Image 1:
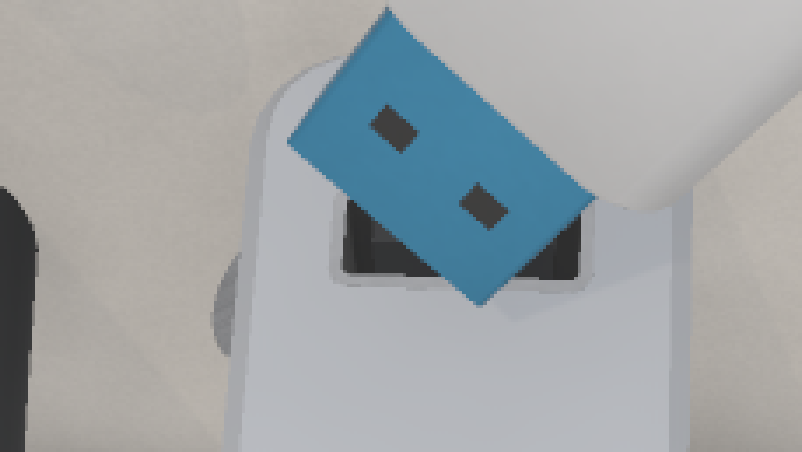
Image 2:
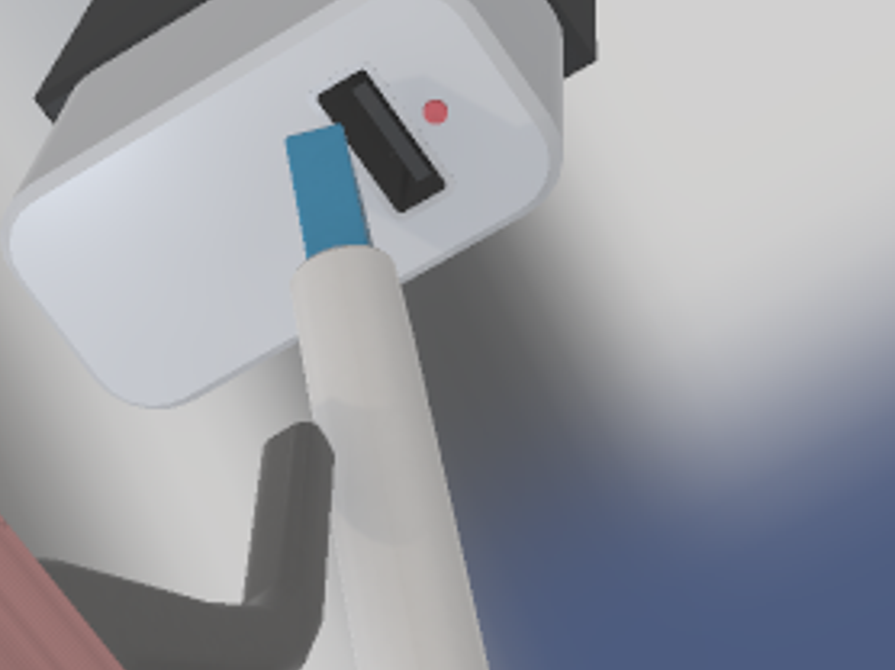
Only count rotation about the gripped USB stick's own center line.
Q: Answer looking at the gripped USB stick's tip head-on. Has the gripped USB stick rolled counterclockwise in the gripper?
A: Yes
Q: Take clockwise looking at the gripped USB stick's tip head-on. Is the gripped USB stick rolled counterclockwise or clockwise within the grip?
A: Counterclockwise
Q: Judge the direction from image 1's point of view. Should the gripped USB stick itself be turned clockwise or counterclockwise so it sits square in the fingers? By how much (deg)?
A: Counterclockwise, 25 deg
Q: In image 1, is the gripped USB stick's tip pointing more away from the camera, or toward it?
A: Away
